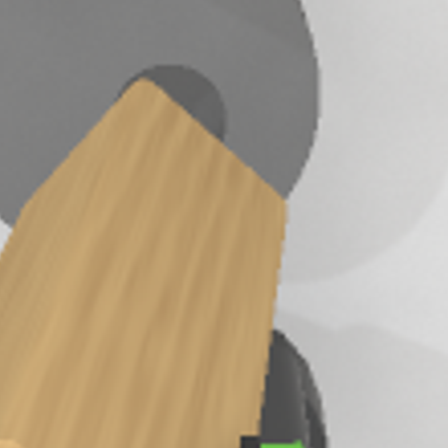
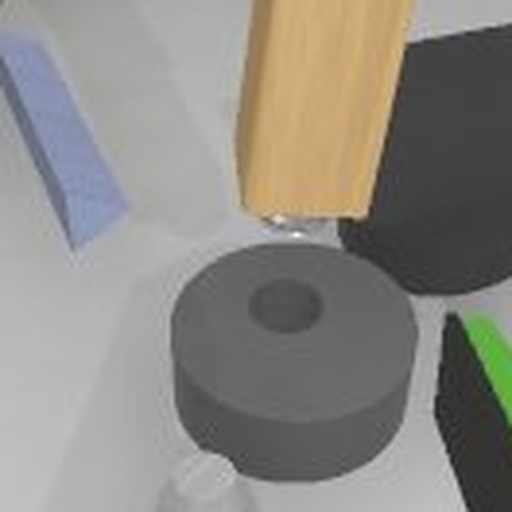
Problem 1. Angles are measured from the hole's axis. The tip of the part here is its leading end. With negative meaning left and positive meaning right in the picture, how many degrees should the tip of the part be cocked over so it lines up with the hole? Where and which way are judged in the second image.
6.0°

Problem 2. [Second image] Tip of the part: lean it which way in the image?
Right
